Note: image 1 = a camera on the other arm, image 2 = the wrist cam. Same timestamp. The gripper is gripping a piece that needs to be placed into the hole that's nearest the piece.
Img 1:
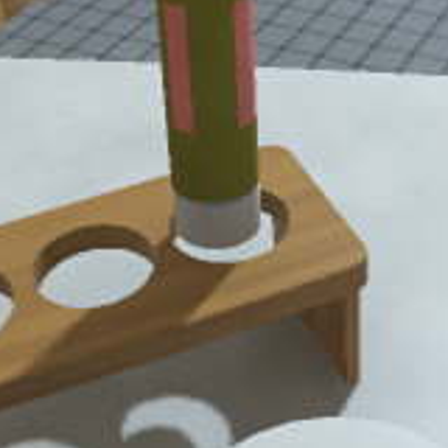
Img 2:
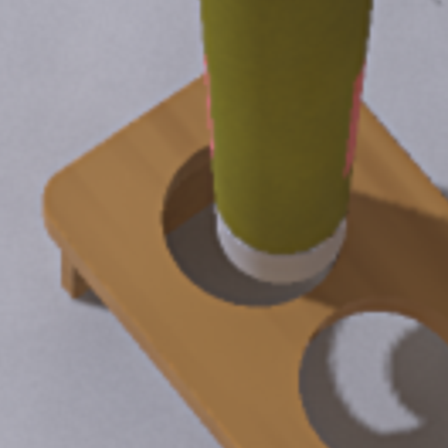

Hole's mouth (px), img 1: (229, 221)
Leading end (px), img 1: (218, 228)
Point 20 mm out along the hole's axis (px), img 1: (219, 136)
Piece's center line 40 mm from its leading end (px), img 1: (206, 33)
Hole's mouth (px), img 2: (253, 220)
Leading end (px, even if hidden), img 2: (281, 226)
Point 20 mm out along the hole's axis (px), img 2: (272, 154)
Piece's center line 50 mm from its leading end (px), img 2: (285, 28)
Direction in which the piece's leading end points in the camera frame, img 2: [-0.04, 0.27, 0.96]
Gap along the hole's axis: 0.001 m
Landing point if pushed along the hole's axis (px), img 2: (280, 229)
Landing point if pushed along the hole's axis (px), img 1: (218, 232)

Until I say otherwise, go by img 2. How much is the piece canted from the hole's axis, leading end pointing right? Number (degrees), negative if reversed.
6

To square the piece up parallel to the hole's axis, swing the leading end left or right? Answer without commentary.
Left

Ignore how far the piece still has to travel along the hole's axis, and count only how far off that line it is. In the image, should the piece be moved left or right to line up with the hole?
Left

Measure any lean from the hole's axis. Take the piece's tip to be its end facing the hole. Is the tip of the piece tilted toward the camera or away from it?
away

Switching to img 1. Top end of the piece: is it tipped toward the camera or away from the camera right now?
away

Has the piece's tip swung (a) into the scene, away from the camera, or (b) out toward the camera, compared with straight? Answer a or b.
b

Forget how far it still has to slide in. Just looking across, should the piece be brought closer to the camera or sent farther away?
farther away
